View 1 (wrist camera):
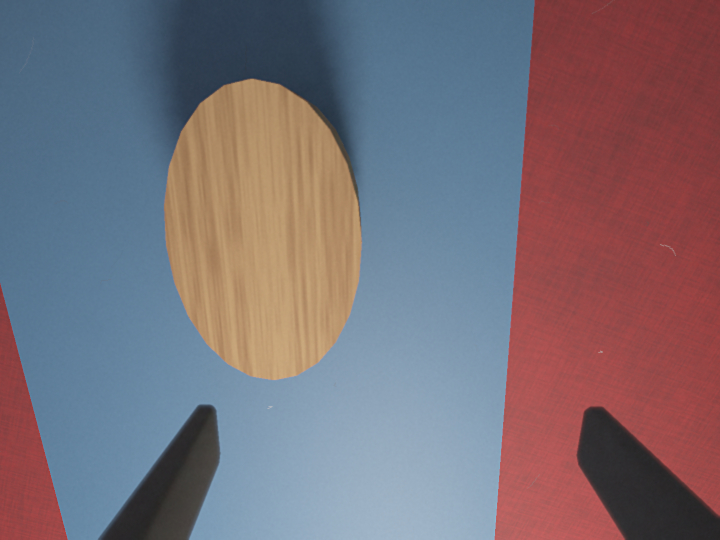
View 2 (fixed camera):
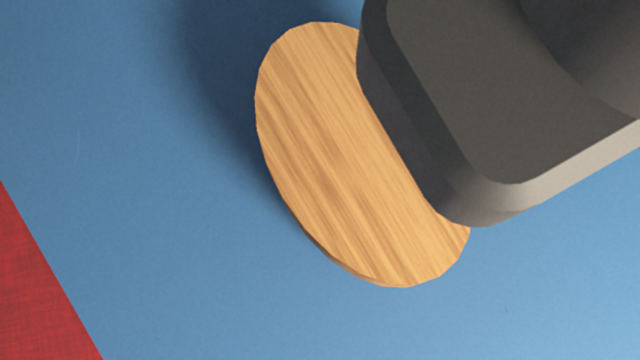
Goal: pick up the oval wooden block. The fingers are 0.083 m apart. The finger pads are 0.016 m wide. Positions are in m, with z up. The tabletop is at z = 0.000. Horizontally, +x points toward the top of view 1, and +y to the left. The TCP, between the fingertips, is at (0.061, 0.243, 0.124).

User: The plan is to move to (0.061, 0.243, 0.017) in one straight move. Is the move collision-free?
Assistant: No

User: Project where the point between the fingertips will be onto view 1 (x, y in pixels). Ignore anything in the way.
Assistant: (379, 283)

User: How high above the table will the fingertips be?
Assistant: 0.017 m

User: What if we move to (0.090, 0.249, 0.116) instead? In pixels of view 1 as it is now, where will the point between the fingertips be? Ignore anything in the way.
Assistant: (373, 302)

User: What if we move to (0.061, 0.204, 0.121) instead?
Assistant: (564, 423)
